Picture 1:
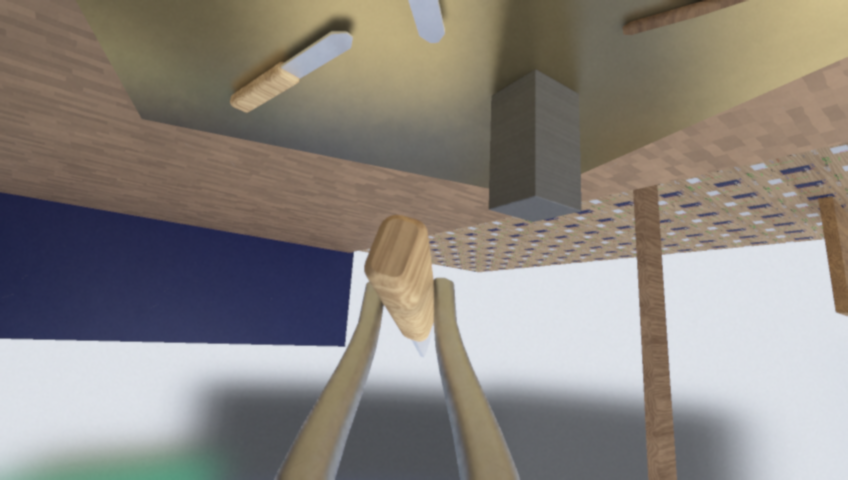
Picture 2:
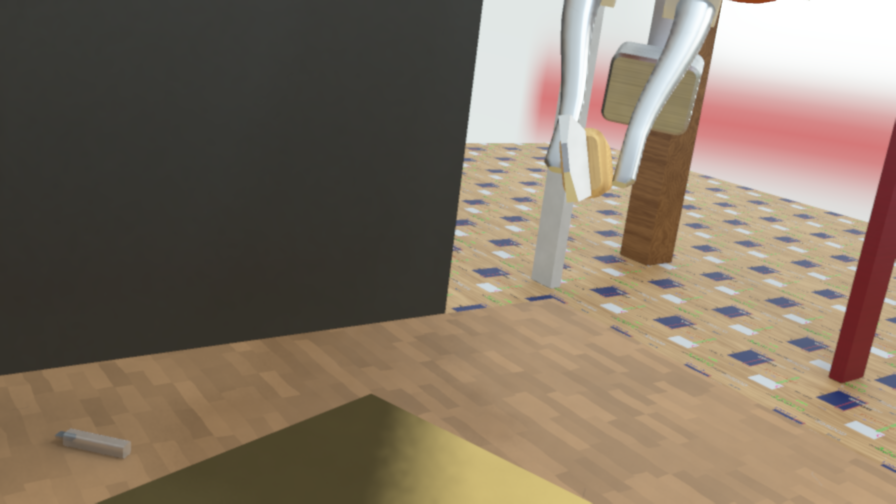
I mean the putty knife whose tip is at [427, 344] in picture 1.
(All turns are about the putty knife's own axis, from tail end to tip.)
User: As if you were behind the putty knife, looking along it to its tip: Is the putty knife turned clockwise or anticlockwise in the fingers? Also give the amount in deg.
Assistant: 19.2 deg clockwise
